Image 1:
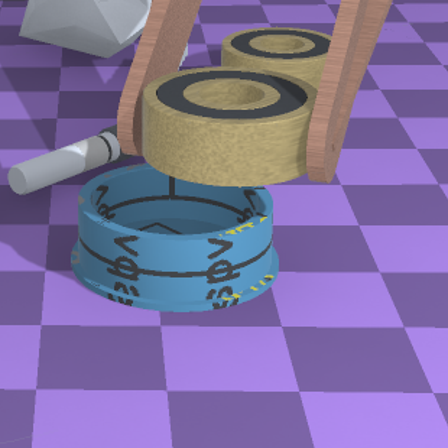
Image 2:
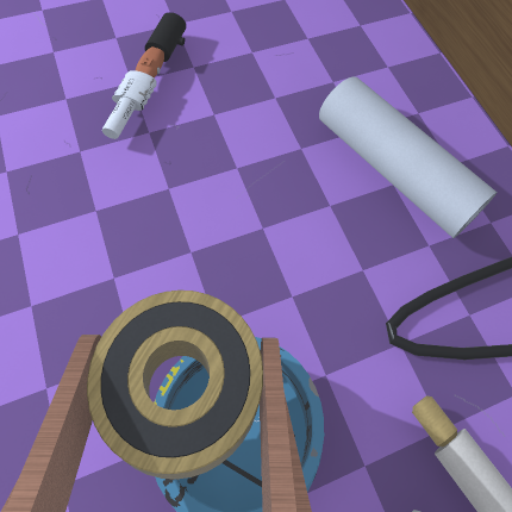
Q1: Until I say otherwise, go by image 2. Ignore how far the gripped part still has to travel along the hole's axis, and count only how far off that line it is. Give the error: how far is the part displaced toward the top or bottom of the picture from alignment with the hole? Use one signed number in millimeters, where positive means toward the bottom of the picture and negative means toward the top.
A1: -6 mm
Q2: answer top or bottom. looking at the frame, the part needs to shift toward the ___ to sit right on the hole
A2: bottom
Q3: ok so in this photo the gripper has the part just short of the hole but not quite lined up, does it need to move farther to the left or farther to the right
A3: farther to the right
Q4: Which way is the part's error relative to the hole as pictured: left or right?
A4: Left
